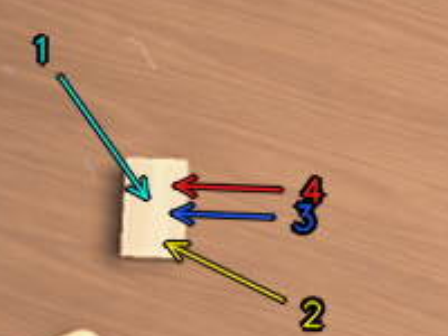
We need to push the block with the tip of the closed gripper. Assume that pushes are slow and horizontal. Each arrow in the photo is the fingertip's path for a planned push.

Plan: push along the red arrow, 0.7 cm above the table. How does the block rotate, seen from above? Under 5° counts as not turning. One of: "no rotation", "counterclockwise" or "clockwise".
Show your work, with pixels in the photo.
The push goes from (280, 189) to (176, 185).
In the photo, it goes mostly left.
The center of mass is at (156, 211).
The push's line passes above the center of mass.
Pushing left, above the center of mass, turns it counterclockwise.
Answer: counterclockwise
